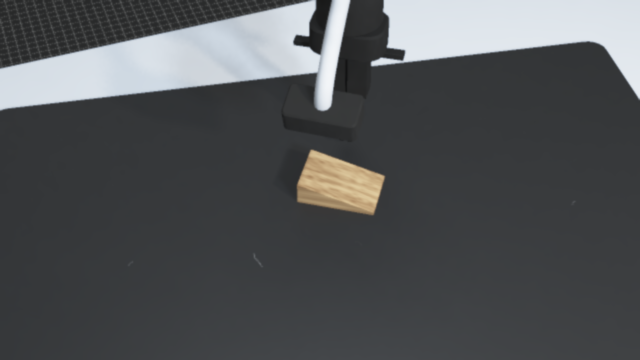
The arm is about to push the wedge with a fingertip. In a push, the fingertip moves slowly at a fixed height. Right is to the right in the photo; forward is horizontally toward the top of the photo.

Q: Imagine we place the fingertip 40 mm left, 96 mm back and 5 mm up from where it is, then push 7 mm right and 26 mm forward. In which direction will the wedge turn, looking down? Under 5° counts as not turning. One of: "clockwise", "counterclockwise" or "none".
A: clockwise
